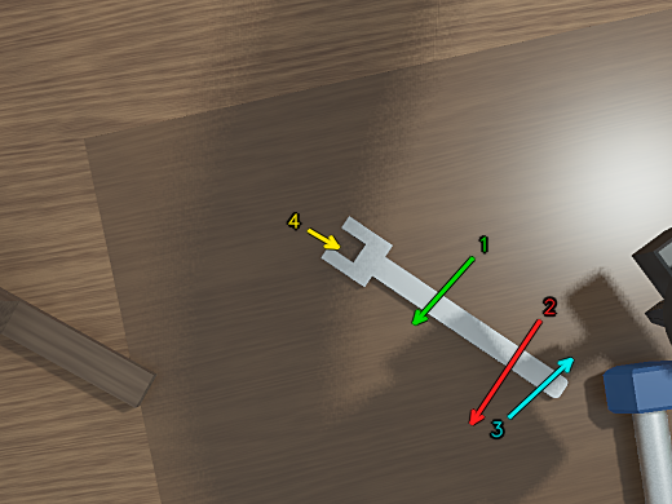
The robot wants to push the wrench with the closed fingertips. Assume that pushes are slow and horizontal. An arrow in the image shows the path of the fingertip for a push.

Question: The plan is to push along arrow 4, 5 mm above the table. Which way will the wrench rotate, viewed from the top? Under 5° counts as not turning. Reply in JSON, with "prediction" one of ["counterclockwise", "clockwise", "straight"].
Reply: {"prediction": "straight"}

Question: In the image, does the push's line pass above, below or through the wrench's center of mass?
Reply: Through it

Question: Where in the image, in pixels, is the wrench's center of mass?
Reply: [437, 306]

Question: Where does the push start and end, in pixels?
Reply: From [309, 230] to [337, 247]
